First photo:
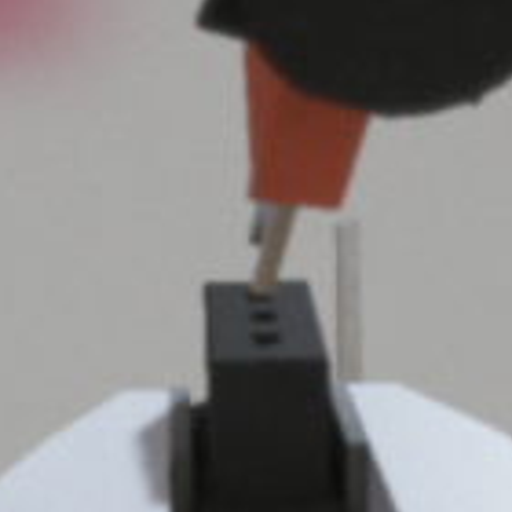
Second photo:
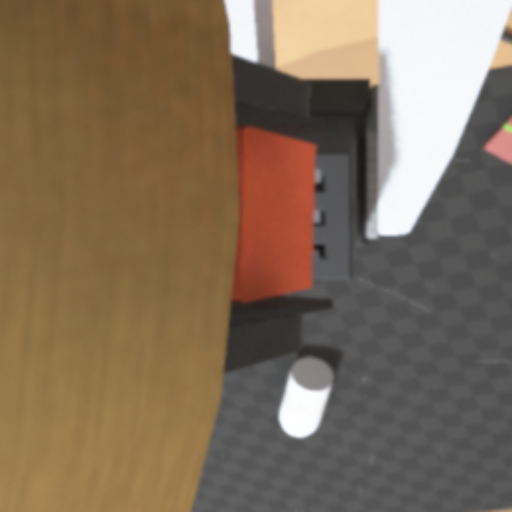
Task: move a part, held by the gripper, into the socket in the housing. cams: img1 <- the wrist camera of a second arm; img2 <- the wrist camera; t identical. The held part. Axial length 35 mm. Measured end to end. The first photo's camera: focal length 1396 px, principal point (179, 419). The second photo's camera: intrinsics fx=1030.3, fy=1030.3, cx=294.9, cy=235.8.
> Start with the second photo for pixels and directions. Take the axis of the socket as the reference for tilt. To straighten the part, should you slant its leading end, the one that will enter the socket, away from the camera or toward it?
toward
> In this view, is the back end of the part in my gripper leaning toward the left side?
Yes
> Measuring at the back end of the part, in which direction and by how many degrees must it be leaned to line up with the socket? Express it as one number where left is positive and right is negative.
-15°
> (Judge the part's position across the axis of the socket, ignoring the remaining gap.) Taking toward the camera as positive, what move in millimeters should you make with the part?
-4.4 mm
